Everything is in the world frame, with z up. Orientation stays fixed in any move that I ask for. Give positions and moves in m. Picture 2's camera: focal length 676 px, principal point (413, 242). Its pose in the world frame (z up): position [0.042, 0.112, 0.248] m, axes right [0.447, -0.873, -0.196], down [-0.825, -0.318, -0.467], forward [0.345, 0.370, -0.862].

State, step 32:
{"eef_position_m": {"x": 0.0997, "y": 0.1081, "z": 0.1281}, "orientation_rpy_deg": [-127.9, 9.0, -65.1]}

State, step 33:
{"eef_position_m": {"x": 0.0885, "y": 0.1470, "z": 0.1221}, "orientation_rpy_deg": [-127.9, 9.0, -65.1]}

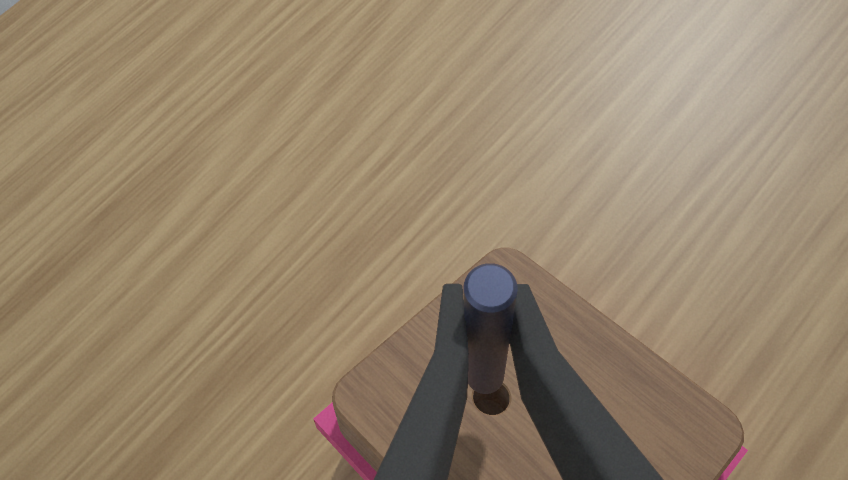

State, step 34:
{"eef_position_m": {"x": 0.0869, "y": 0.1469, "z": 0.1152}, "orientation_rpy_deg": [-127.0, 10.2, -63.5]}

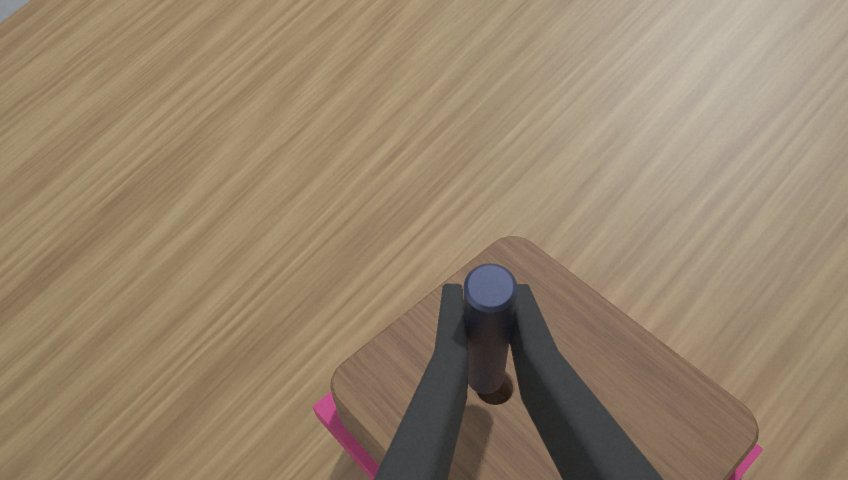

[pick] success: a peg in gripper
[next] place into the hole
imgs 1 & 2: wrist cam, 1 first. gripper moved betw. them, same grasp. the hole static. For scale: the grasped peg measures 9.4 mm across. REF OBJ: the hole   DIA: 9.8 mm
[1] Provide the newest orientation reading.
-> [-127.0, 10.2, -63.5]

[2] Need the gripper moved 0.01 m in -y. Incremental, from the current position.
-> {"x": 0.0000, "y": -0.0100, "z": 0.0000}

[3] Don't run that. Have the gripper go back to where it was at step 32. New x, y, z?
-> {"x": 0.0997, "y": 0.1081, "z": 0.1281}
